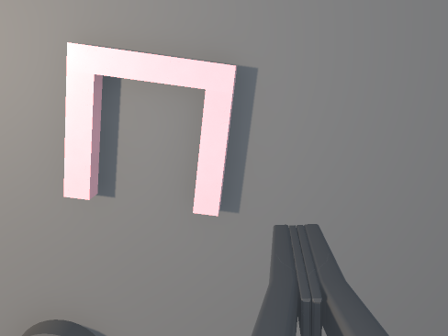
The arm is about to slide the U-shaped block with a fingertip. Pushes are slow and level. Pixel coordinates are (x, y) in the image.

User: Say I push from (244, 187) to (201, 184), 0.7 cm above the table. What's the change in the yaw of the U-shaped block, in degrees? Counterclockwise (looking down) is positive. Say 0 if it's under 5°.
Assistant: -10
